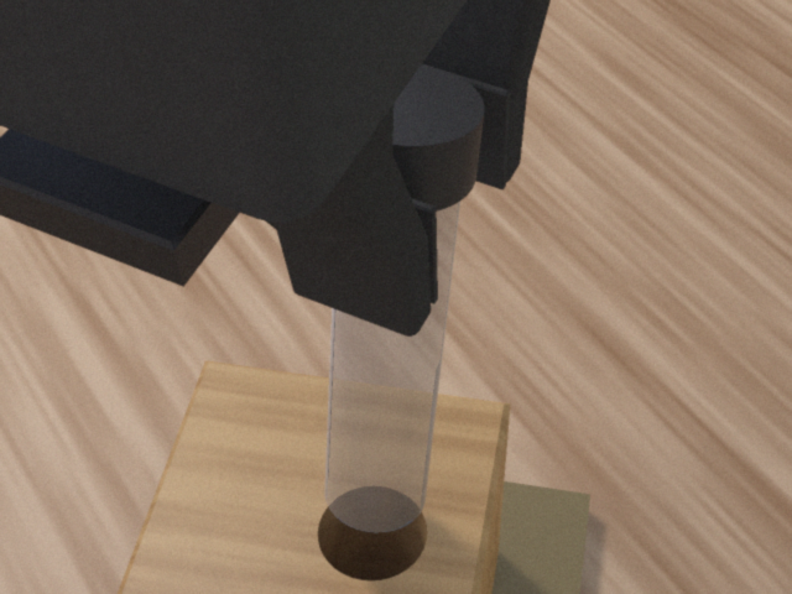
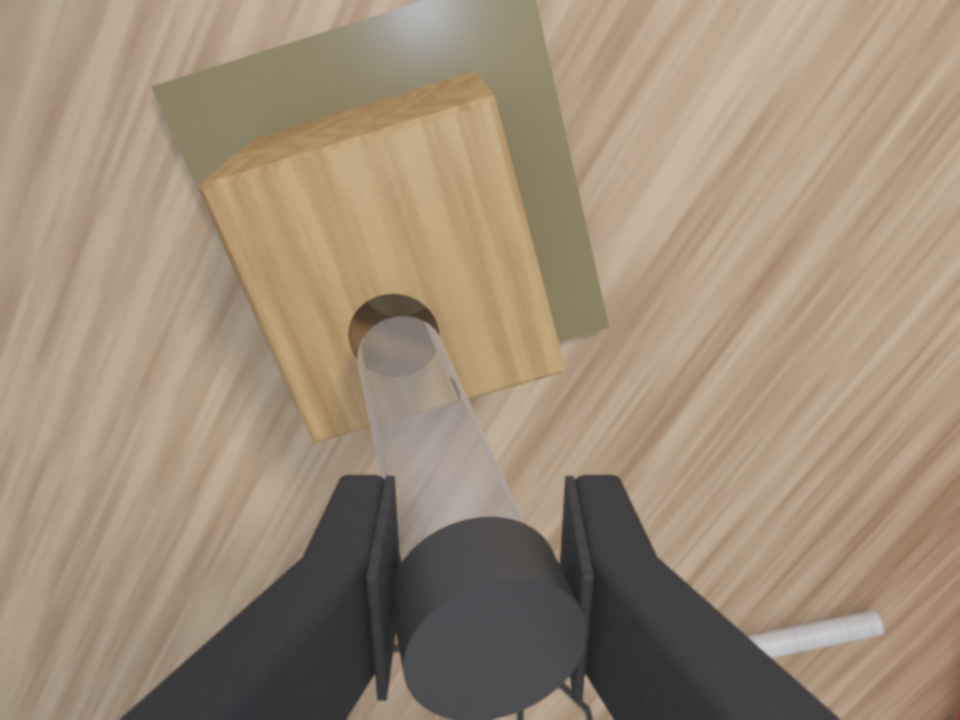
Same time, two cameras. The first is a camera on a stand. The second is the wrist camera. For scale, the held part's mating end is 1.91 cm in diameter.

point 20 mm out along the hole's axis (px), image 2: x=391, y=374
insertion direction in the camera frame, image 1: [0.02, 0.67, 0.74]
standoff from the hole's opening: 10.1 mm
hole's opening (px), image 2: x=394, y=336
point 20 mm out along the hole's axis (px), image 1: x=369, y=473

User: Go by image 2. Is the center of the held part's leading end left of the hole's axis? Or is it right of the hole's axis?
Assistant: right

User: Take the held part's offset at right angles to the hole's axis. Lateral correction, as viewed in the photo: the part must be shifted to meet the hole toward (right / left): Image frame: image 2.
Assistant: Left
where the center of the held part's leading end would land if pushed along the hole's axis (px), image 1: x=376, y=525
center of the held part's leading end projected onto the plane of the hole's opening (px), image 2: x=401, y=336
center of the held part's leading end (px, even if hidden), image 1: x=375, y=496
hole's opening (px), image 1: x=372, y=532
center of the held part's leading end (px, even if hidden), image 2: x=400, y=354
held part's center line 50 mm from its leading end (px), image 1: x=391, y=292
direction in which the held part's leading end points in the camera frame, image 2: [-0.23, -0.43, 0.87]
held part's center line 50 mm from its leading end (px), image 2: x=442, y=483
